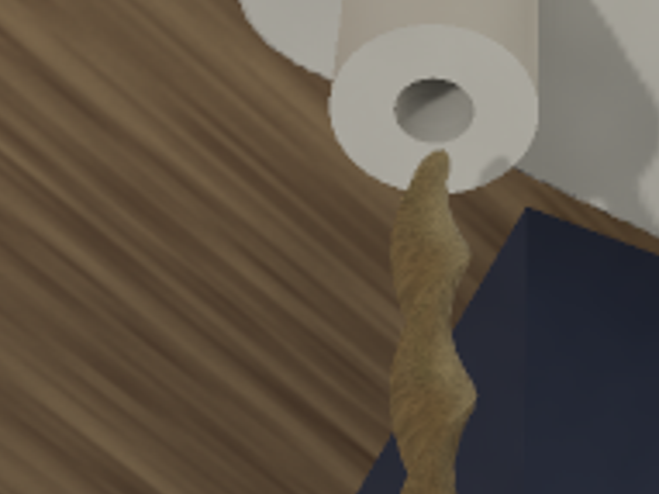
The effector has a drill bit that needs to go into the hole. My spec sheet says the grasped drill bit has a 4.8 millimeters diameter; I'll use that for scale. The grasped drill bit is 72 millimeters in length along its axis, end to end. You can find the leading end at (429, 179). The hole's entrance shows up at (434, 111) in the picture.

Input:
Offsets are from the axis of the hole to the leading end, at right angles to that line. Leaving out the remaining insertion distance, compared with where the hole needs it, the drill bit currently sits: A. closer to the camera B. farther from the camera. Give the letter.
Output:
A
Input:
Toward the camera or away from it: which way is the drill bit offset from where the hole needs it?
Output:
Toward
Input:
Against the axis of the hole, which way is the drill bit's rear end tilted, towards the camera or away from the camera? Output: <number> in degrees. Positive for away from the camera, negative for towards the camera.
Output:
0
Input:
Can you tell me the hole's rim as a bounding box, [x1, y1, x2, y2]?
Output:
[394, 78, 473, 143]
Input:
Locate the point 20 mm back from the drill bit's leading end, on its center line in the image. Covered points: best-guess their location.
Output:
(433, 403)
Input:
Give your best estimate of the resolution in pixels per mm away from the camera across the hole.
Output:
12.4
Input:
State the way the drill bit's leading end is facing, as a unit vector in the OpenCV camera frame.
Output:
[-0.03, -0.56, 0.83]
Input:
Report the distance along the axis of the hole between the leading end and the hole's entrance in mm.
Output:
8.6 mm
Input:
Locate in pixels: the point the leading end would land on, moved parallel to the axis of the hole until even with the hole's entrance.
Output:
(434, 98)
